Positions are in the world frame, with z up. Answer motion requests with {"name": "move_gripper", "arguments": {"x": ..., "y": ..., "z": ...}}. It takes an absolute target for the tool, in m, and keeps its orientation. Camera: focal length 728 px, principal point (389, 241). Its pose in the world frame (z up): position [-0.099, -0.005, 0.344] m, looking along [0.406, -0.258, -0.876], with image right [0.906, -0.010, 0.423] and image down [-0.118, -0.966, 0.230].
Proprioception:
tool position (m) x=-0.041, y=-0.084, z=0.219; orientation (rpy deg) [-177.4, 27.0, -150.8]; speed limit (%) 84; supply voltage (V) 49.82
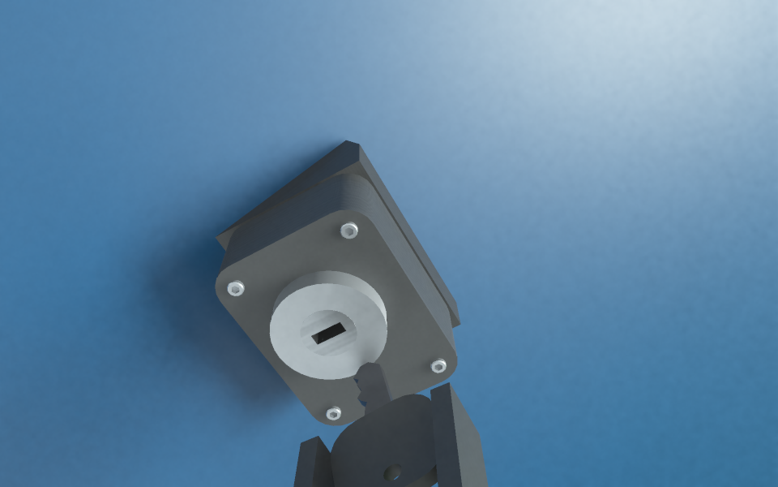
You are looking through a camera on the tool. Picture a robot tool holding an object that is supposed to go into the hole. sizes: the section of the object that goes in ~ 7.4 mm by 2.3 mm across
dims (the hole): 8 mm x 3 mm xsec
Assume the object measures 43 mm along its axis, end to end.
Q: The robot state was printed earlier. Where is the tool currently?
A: x=-0.041, y=-0.084, z=0.219
